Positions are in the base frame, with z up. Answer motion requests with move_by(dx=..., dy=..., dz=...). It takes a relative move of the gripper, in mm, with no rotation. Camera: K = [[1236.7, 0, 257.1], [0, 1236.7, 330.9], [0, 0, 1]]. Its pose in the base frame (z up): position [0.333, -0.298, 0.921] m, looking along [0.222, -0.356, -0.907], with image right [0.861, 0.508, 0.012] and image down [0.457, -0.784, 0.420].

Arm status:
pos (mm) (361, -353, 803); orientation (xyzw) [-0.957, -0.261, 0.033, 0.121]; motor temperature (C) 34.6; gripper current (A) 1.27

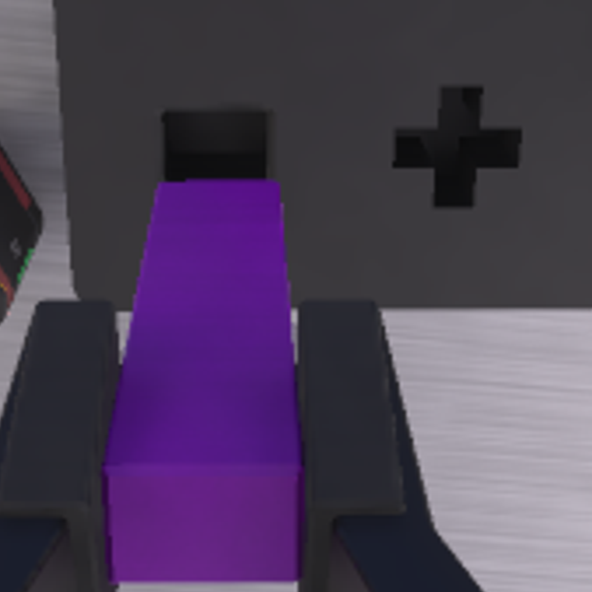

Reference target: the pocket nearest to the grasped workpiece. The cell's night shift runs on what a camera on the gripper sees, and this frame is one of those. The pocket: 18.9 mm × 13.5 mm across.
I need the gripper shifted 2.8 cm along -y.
move_by(dx=0, dy=-28, dz=0)

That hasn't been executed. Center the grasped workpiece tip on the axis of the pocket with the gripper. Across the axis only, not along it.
move_by(dx=-1, dy=-1, dz=0)
